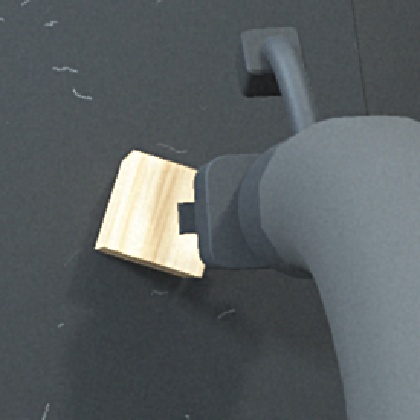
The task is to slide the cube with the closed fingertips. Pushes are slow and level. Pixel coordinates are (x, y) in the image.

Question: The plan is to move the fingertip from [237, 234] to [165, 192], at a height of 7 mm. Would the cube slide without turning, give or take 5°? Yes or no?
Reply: No
